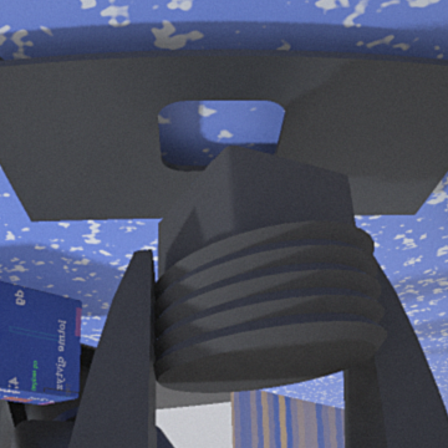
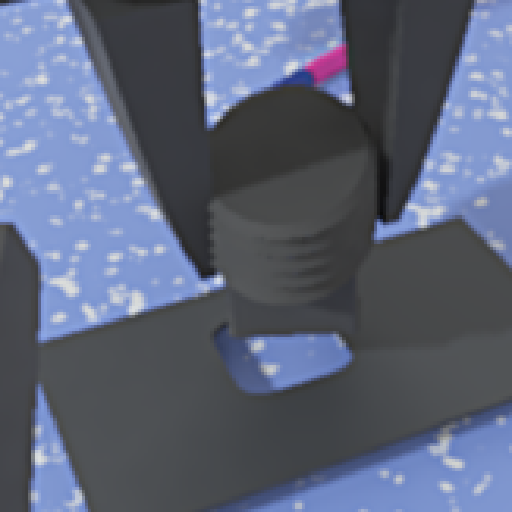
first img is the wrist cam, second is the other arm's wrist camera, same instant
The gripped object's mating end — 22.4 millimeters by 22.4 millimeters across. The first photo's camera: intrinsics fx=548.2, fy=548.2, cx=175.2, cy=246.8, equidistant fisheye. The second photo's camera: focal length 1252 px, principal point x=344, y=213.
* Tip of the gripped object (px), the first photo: x=245, y=173
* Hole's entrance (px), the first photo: x=220, y=138
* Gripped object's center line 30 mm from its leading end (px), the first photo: x=255, y=318
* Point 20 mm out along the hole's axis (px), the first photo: x=225, y=224
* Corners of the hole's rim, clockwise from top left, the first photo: x=156, y=101, x=289, y=100, x=272, y=170, x=161, y=172
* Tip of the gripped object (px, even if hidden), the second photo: x=298, y=307
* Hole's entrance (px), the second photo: x=280, y=344
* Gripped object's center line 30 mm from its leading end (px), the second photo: x=288, y=190
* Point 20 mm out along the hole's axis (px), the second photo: x=274, y=270
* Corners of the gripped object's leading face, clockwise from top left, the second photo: x=260, y=285, x=337, y=281, x=337, y=331, x=257, y=334
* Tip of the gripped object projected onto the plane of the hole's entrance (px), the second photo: x=300, y=338
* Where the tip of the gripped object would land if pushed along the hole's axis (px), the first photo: x=242, y=138
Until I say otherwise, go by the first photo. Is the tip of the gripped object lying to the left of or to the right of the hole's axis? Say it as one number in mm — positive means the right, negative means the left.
4.6
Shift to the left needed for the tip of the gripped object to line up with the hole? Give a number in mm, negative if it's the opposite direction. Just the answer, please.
4.6
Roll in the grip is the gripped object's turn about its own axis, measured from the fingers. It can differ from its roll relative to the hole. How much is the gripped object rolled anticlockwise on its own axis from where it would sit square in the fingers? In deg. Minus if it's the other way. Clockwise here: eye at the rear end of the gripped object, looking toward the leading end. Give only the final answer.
-24
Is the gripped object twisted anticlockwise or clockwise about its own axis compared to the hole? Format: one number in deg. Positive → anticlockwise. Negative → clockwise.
-24
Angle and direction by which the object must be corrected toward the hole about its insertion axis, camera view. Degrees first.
24° counterclockwise
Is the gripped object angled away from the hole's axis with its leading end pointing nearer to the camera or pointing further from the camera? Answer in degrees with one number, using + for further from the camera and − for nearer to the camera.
-1
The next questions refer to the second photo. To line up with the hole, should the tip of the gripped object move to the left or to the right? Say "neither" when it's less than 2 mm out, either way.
Left
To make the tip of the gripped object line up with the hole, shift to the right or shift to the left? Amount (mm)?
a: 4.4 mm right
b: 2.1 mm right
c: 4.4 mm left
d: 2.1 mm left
c
